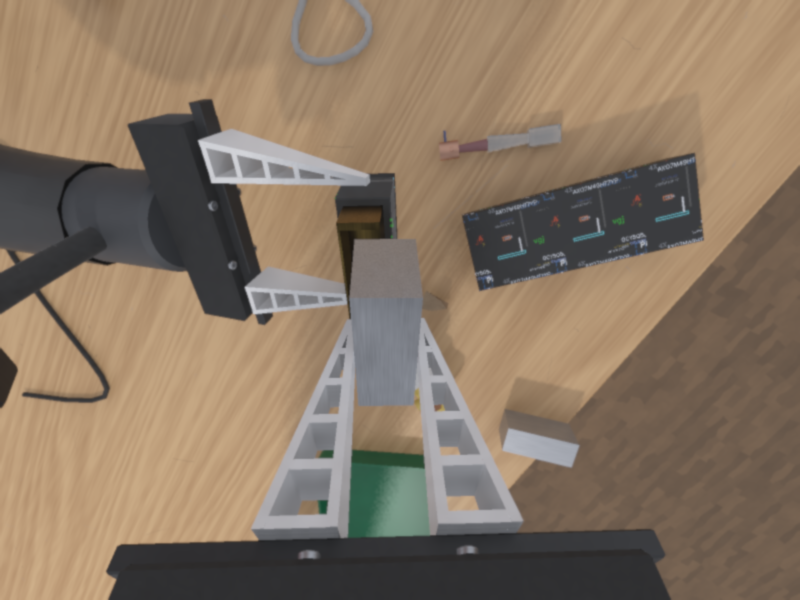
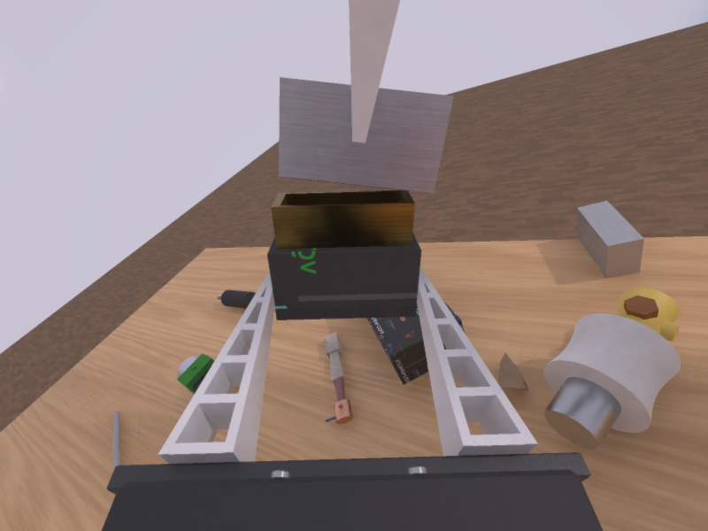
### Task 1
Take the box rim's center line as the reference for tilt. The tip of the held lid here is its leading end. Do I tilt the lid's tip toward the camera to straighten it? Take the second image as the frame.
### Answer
No.
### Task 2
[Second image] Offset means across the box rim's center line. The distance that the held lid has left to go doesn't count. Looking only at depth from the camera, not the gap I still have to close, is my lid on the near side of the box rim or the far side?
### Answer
It's on the far side.
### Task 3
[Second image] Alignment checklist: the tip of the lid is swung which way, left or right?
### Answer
left
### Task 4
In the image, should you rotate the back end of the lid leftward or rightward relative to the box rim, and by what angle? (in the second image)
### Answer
Leftward, 6.8°
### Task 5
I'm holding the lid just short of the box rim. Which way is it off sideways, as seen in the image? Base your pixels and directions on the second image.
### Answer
Right.
